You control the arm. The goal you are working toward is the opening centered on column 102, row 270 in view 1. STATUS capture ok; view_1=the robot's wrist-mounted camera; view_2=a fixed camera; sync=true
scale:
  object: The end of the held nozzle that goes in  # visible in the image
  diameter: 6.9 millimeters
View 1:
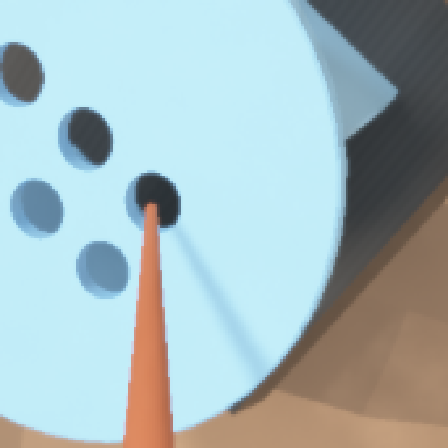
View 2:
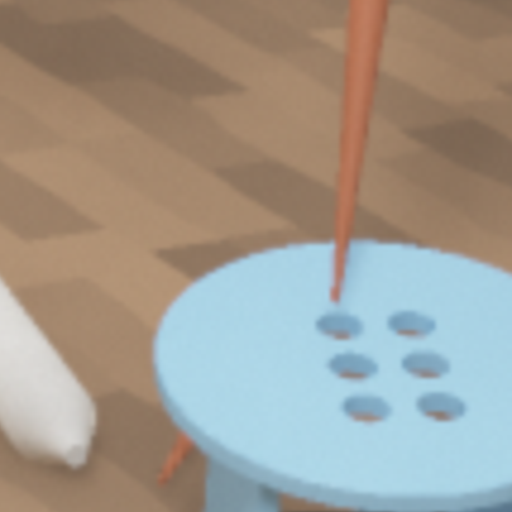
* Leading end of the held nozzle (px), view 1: (151, 208)
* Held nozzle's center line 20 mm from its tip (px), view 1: (150, 319)
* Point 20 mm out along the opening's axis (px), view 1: (40, 314)
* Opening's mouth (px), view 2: (411, 324)
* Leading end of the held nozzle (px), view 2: (334, 302)
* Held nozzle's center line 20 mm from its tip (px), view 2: (350, 170)
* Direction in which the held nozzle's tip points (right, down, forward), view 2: [-0.12, 0.99, 0.12]
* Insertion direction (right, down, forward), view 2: [-0.12, 0.79, 0.60]
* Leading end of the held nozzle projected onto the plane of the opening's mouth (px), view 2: (332, 323)
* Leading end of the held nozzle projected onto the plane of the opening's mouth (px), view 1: (161, 201)
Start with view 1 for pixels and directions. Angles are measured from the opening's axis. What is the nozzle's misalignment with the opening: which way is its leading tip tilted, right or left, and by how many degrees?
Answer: Left, 17.6 degrees
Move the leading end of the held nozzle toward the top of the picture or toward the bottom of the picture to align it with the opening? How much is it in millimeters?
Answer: Down, 9.1 mm
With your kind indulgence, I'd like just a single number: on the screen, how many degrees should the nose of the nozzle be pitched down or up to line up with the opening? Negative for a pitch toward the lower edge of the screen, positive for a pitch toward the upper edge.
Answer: -23.5°
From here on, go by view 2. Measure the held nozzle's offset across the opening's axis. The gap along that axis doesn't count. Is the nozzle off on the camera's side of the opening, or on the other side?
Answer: the camera's side
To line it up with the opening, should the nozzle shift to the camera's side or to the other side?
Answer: the other side
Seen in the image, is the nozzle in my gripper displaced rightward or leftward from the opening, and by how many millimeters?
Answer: Leftward, 12.0 mm
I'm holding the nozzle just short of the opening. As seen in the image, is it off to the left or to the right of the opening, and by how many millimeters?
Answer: To the left, 12.0 mm
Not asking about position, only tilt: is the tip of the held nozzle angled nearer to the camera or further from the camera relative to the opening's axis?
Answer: Nearer
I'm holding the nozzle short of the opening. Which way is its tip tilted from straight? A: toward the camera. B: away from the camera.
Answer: A
